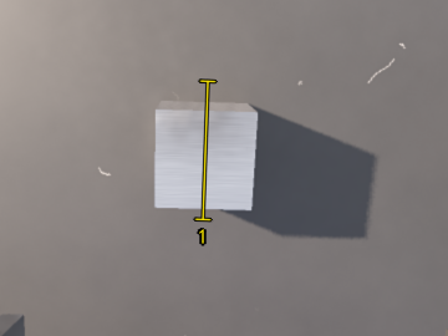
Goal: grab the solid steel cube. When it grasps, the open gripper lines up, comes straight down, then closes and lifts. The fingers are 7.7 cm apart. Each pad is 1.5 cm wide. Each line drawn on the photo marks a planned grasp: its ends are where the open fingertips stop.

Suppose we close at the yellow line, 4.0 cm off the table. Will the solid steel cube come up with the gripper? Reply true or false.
true
